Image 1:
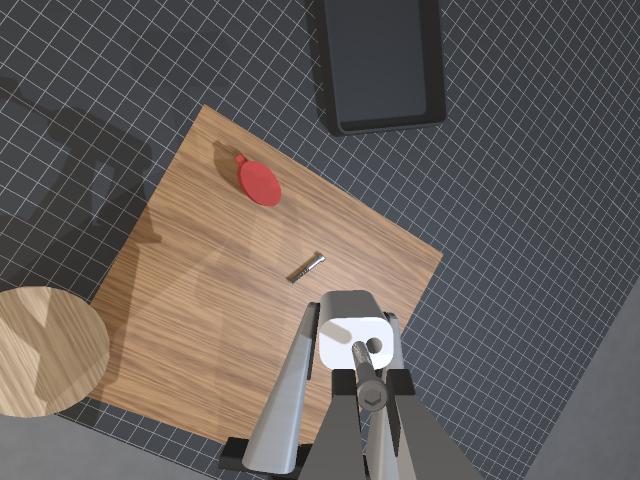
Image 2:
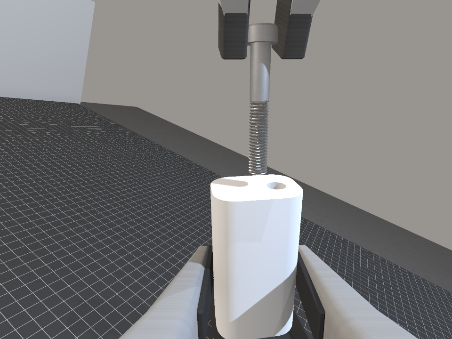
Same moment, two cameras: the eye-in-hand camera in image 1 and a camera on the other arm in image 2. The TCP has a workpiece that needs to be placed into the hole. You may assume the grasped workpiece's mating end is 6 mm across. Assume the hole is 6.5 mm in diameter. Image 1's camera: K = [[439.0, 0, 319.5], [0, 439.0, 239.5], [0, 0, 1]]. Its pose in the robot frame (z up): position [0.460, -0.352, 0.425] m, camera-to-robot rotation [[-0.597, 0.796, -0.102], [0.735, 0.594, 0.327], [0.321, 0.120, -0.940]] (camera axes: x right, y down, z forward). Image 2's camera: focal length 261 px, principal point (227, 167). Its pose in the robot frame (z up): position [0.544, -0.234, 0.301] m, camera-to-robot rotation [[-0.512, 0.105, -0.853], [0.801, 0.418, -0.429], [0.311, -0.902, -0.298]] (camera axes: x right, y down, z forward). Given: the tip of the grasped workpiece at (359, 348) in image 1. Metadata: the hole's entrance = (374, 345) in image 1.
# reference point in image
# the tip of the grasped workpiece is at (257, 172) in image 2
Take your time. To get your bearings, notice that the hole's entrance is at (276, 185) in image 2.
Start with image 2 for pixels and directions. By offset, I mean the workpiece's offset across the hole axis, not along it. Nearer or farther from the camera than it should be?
nearer
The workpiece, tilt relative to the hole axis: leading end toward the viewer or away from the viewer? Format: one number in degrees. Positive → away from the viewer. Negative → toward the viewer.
0
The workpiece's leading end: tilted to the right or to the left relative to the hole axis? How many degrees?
0 degrees
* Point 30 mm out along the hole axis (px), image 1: (385, 375)
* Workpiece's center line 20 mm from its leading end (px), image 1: (364, 367)
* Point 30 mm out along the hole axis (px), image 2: (280, 90)
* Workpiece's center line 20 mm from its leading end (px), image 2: (259, 109)
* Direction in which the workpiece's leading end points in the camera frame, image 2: [0.01, 0.95, 0.31]
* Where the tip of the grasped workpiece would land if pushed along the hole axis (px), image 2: (257, 186)
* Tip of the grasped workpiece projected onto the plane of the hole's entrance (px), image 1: (358, 344)
